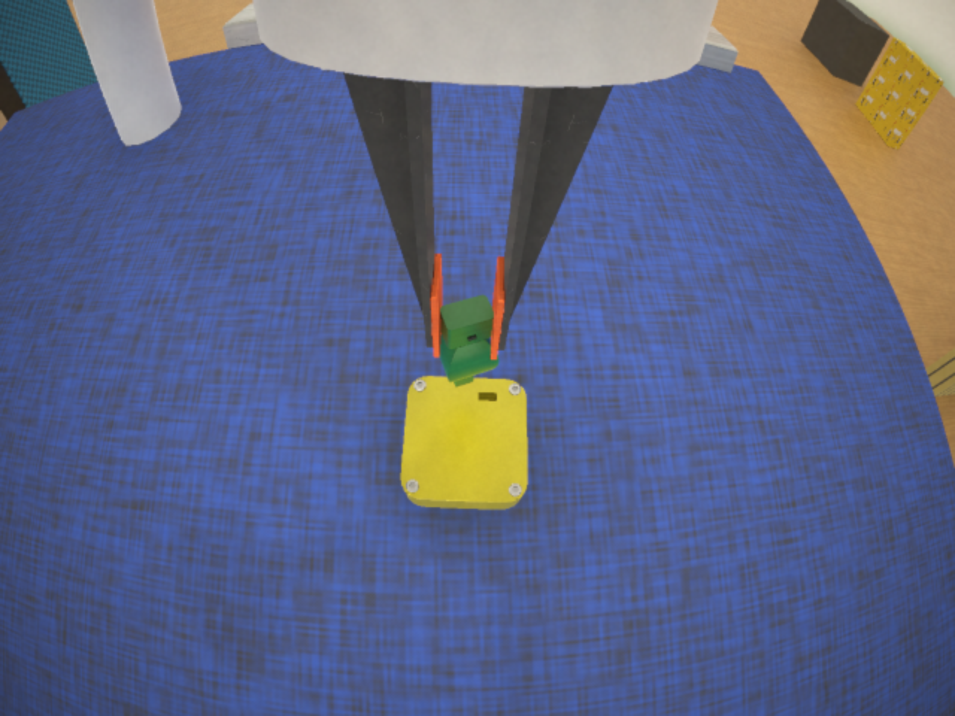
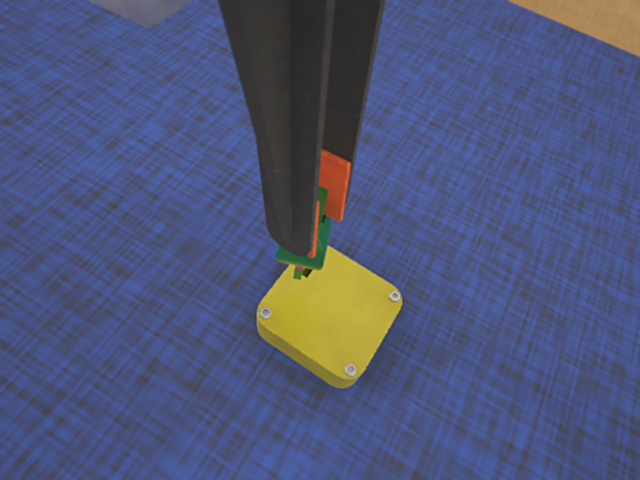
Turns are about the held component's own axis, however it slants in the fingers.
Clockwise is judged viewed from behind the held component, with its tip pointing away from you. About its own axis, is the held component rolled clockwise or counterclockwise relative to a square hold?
Counterclockwise
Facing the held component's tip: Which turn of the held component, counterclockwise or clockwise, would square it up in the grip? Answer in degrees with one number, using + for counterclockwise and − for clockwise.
+22
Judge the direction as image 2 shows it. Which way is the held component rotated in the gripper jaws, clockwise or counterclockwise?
Counterclockwise
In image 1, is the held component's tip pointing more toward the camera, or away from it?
Away
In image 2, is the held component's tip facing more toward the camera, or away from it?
Away
